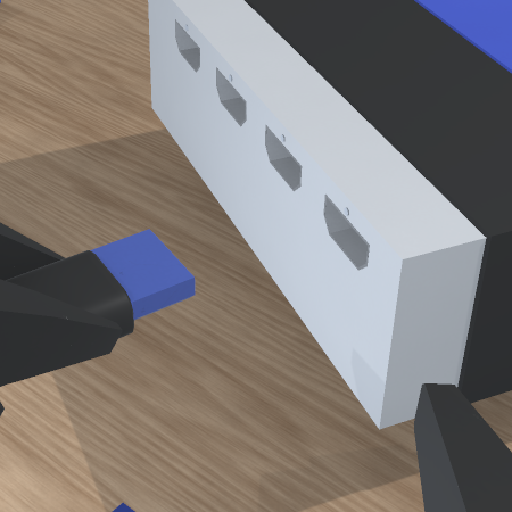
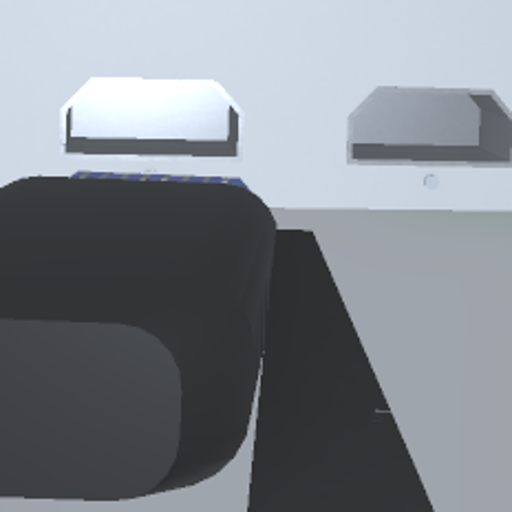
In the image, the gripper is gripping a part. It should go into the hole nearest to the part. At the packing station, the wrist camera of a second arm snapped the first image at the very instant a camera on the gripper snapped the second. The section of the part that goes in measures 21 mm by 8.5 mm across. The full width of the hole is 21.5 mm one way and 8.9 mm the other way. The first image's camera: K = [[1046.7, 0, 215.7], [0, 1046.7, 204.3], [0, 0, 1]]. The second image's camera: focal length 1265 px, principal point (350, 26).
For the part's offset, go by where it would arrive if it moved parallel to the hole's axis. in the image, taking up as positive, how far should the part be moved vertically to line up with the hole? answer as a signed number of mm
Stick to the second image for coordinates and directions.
+3.8 mm
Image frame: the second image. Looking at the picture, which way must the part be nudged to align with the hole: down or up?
Up
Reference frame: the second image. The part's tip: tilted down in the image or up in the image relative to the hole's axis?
Down
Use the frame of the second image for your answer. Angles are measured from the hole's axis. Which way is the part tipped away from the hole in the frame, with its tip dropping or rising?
dropping
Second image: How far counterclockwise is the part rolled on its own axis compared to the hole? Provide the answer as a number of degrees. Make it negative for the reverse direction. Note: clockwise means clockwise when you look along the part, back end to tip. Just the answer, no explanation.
0.0
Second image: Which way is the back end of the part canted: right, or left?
It's canted left.
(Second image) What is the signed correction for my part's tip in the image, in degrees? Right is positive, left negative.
-9.0°
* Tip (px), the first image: (172, 266)
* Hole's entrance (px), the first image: (345, 235)
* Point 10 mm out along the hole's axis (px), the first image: (308, 244)
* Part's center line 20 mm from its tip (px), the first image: (94, 296)
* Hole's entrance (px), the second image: (153, 120)
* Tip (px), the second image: (157, 220)
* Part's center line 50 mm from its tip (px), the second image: (26, 382)
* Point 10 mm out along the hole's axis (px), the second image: (155, 130)
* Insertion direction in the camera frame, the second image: [-0.17, -0.05, 0.98]
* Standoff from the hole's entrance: 45.2 mm
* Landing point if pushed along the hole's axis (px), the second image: (149, 150)
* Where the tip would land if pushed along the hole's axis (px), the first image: (347, 223)
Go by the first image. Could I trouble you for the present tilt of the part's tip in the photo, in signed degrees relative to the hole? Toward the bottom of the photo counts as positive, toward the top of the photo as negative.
-6.9°
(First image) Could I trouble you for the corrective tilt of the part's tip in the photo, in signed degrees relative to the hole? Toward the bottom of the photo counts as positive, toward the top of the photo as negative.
+6.9°
